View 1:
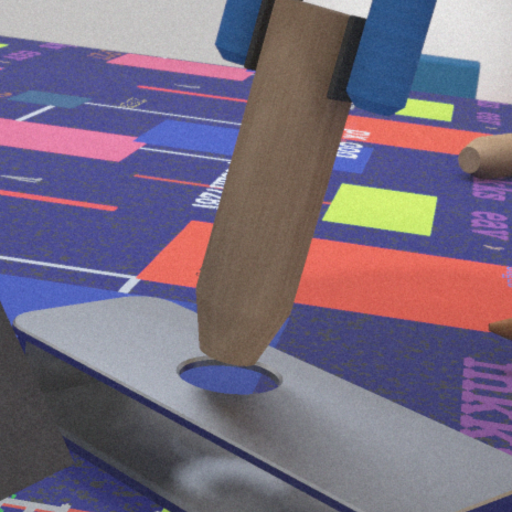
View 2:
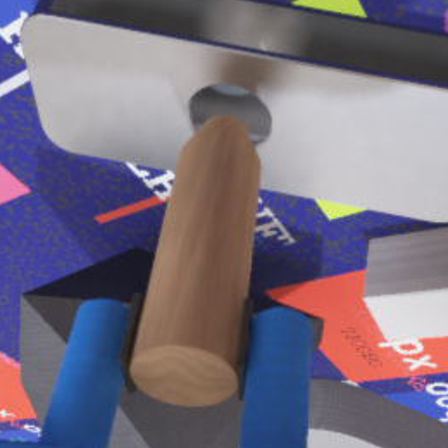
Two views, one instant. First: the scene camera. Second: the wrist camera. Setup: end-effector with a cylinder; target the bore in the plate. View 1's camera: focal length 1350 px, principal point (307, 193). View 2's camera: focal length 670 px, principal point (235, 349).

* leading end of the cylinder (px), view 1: (227, 354)
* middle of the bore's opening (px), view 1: (229, 374)
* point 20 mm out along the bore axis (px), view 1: (241, 267)
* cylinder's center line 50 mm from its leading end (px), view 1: (304, 85)
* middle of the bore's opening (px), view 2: (229, 120)
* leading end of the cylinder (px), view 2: (224, 136)
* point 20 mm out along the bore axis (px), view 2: (210, 189)
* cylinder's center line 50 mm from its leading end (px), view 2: (194, 313)
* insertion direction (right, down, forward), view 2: [0.19, -0.86, 0.47]
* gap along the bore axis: 3.9 mm
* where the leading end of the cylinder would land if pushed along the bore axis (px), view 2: (228, 123)
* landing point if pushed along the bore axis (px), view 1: (225, 374)
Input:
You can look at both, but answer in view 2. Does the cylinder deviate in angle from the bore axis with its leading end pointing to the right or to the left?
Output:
left
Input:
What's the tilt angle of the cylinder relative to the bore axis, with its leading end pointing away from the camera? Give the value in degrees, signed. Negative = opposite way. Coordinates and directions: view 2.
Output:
9
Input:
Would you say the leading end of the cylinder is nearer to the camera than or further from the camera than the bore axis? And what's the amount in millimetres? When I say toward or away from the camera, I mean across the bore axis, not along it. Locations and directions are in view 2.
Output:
further, 0.9 mm
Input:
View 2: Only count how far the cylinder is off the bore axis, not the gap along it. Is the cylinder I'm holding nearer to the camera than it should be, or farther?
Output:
It's farther than it should be.
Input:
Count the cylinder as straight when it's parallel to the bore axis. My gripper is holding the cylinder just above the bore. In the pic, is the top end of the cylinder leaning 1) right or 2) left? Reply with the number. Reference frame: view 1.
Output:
1
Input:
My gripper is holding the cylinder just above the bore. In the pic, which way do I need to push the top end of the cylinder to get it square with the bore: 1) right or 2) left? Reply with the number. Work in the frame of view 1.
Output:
2
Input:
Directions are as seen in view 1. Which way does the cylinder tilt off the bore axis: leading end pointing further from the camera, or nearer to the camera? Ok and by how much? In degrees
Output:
nearer, 2 degrees
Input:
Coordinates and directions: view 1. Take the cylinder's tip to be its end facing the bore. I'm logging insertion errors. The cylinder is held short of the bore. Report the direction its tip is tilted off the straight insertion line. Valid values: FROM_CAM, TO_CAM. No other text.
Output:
TO_CAM
